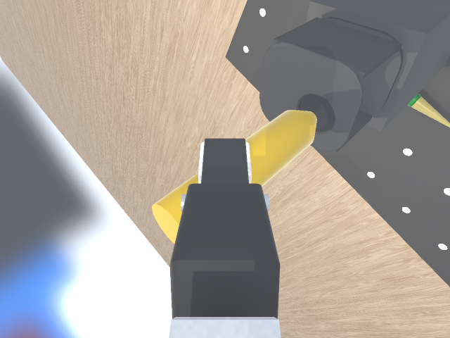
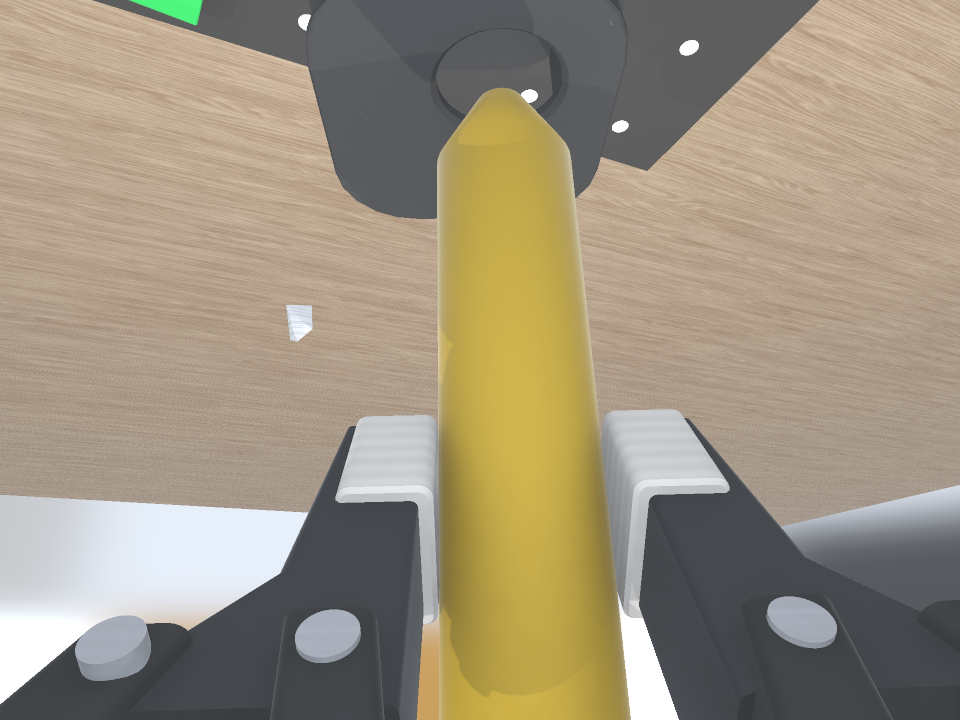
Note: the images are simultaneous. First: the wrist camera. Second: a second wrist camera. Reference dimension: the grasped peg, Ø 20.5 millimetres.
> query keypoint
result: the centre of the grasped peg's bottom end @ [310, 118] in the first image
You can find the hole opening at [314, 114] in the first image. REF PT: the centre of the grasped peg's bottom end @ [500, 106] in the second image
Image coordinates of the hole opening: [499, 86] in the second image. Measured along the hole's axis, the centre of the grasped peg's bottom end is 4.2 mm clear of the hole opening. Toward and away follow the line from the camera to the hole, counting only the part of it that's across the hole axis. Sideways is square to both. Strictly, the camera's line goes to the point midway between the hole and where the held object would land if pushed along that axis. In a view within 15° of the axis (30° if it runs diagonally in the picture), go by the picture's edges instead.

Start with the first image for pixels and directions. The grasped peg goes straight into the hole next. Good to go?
Yes. It's lined up and straight, so slide it straight in.
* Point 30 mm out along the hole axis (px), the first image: [279, 142]
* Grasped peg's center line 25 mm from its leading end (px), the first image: [280, 141]
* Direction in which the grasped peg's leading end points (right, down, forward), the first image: [0.69, -0.51, 0.51]
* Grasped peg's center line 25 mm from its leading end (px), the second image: [507, 236]
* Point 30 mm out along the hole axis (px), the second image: [507, 241]
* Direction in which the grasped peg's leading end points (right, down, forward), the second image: [-0.03, -0.91, 0.41]
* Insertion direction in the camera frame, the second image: [-0.03, -0.91, 0.41]
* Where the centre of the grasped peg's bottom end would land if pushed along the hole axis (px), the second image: [499, 86]
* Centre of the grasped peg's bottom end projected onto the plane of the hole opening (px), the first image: [314, 114]
